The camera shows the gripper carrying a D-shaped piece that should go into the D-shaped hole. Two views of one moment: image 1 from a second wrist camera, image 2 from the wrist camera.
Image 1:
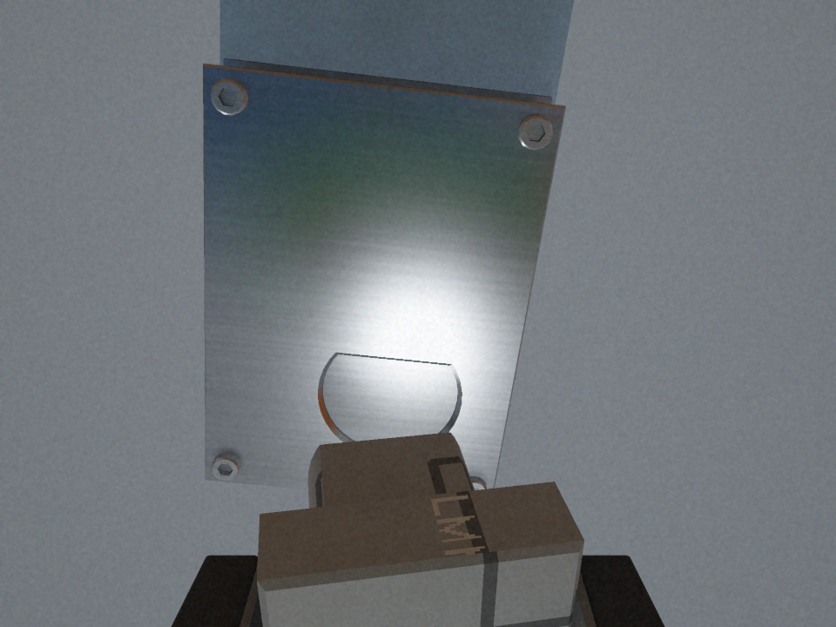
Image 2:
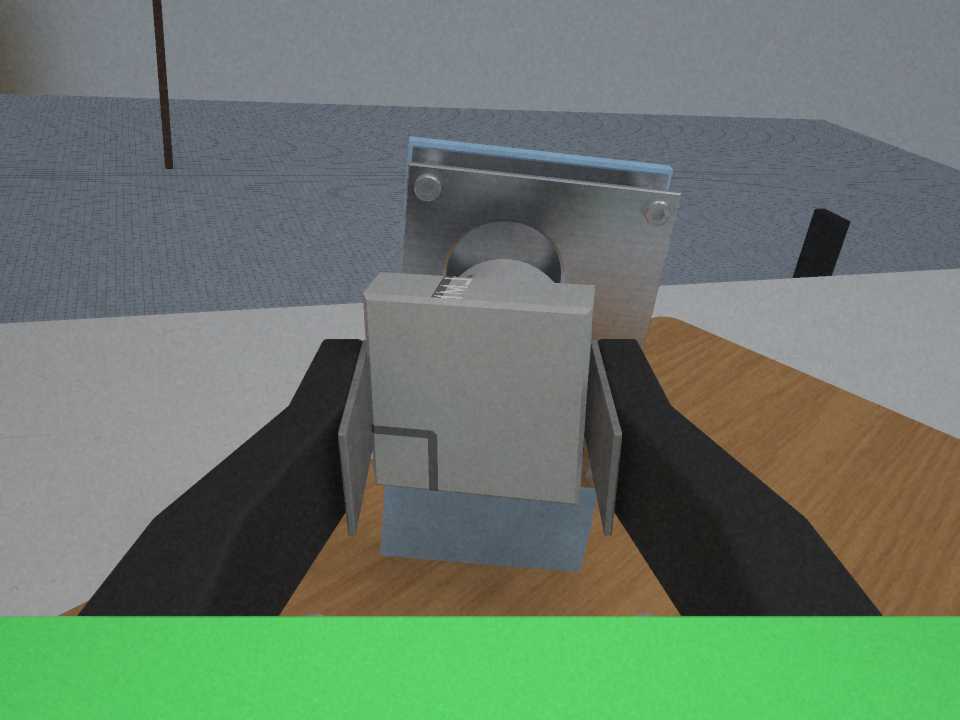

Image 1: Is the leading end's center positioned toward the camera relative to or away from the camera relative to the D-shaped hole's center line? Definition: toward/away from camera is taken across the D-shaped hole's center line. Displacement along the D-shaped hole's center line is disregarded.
Away

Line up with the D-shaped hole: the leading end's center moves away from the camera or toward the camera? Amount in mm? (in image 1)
Toward, 1.2 mm

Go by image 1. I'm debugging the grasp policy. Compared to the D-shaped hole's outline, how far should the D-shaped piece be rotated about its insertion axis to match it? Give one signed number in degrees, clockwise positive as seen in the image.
6°

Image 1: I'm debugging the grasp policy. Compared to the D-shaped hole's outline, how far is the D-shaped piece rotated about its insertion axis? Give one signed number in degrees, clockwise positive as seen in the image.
-6°

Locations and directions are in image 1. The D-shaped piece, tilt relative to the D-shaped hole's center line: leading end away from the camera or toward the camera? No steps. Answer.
Toward

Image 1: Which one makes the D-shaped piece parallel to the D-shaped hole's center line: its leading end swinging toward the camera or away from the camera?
Away

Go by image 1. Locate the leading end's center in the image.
(386, 474)

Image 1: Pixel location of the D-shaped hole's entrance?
(390, 397)

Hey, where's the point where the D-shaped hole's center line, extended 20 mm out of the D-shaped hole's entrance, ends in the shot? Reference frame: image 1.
(386, 444)

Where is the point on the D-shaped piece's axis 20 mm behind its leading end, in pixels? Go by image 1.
(401, 548)

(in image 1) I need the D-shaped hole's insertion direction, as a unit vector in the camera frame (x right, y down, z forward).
[0.00, -0.39, 0.92]

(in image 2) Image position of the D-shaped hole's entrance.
(503, 277)

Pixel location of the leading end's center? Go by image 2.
(505, 319)

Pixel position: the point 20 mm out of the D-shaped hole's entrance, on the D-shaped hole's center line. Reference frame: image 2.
(505, 308)

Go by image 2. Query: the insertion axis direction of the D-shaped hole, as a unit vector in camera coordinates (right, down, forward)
[0.00, -0.49, 0.87]

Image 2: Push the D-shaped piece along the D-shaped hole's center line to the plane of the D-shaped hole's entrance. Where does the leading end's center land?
(502, 273)

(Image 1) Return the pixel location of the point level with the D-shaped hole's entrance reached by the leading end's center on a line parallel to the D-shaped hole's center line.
(391, 401)

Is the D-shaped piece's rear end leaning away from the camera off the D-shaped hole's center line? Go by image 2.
No

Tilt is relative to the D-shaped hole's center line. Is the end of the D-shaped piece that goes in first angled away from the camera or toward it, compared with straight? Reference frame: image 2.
away
